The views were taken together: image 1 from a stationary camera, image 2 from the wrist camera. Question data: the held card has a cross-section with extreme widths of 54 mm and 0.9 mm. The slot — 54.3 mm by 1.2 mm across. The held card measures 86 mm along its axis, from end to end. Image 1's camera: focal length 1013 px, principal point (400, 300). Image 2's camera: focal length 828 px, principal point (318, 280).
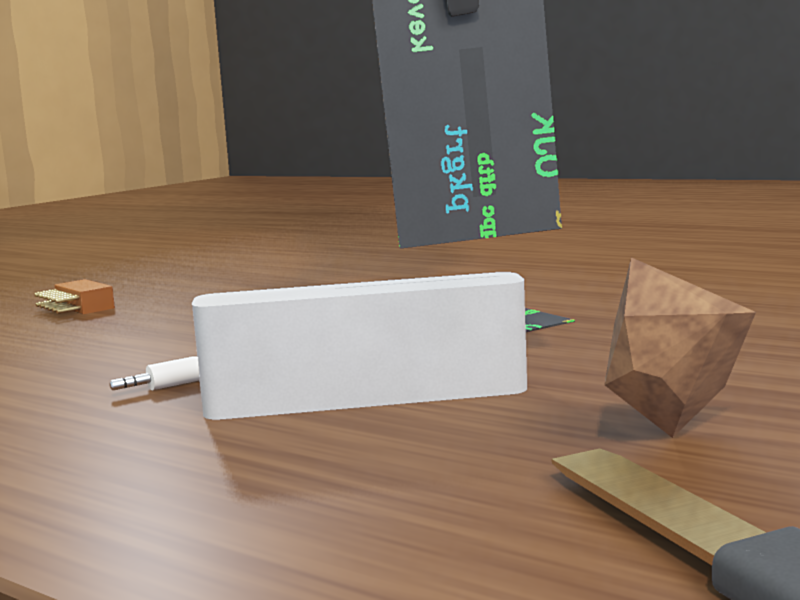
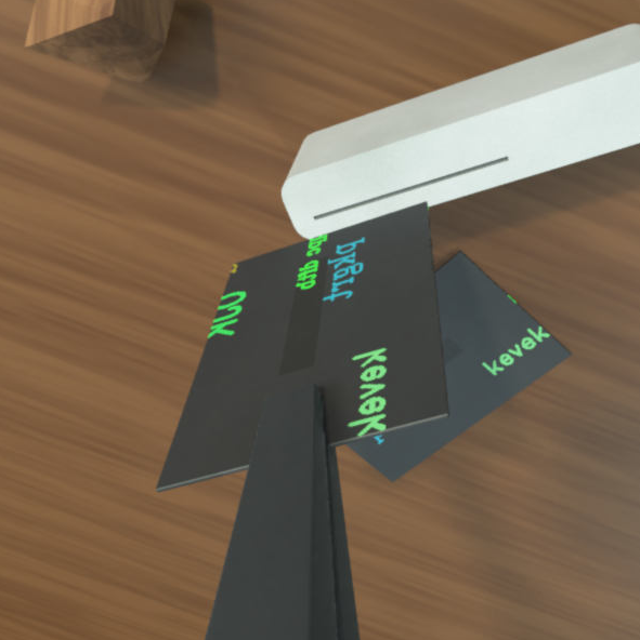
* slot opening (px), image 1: (418, 282)
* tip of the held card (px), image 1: (481, 238)
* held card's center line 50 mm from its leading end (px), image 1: (466, 83)
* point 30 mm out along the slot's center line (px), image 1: (413, 190)
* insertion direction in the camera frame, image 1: [0.05, 0.98, 0.21]
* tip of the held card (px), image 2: (327, 234)
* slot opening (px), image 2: (407, 189)
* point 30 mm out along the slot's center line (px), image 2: (402, 237)
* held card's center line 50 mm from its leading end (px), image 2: (312, 339)
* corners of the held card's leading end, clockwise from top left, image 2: (238, 261), (421, 202), (422, 205), (239, 264)
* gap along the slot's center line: 12.8 mm
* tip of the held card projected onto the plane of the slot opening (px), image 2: (333, 214)
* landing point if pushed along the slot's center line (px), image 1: (482, 277)
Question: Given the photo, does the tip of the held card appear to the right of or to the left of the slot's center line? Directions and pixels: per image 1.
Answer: right
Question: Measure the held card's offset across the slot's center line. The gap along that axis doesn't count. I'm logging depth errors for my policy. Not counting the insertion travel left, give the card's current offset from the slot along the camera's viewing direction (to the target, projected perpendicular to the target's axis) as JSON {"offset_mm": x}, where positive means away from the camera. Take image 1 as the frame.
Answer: {"offset_mm": 3.8}
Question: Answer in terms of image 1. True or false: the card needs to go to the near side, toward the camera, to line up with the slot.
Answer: True
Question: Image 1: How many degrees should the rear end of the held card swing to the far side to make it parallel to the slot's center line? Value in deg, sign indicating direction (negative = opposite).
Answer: -2
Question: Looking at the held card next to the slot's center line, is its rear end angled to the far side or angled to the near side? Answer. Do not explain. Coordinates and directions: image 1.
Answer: far side
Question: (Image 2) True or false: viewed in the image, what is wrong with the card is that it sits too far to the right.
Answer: False
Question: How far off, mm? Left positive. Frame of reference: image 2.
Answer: 18.3 mm
